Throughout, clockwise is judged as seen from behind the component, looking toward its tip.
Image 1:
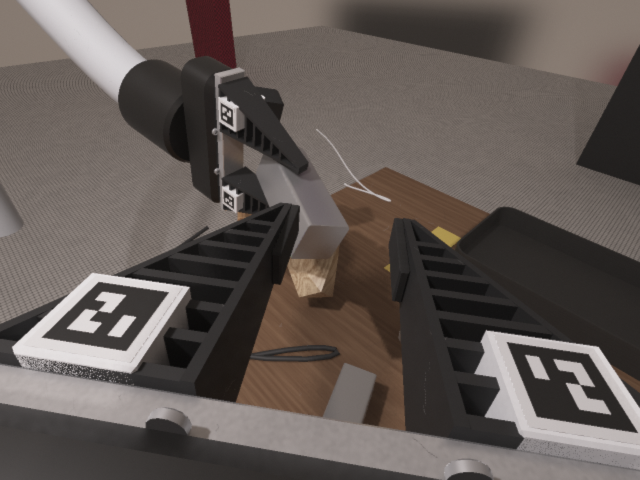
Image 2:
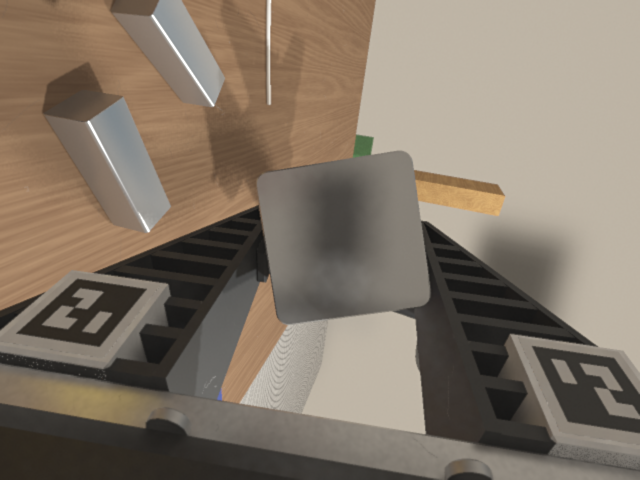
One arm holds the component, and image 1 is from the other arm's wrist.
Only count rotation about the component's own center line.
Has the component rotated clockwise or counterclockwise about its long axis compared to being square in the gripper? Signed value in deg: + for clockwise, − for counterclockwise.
-16.0

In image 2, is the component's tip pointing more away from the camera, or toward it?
away
